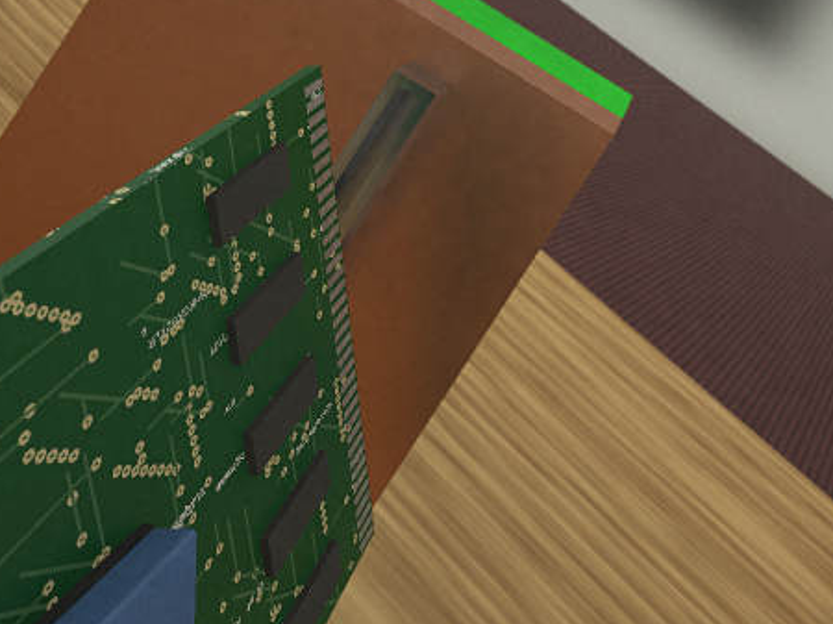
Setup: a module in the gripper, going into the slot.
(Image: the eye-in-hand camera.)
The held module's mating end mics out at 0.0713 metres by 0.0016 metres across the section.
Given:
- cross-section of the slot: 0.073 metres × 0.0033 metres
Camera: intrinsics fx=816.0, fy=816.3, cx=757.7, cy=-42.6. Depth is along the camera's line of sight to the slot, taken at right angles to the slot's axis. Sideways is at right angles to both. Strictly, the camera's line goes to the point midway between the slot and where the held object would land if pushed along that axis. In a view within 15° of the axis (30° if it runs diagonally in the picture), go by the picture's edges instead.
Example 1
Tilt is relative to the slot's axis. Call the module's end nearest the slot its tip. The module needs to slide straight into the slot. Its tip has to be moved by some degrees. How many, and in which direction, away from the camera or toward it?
12 degrees, away from the camera.

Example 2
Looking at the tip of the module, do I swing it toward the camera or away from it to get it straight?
Away

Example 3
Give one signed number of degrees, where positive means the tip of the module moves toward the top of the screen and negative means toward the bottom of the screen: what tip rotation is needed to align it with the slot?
-5

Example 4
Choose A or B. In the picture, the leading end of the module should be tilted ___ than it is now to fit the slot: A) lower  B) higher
A

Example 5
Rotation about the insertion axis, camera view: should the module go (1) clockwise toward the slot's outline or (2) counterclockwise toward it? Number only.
1

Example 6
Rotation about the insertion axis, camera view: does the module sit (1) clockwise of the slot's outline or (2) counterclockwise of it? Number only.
2

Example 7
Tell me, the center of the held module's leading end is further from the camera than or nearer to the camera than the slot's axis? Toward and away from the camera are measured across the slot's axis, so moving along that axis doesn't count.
nearer
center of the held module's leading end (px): (344, 316)
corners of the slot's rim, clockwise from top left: (398, 85), (418, 98), (139, 530), (118, 518)
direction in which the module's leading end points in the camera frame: [0.03, -0.24, 0.97]
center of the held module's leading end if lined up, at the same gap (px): (238, 334)
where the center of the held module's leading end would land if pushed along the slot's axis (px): (367, 291)
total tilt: 13 degrees
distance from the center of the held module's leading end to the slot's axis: 14 mm
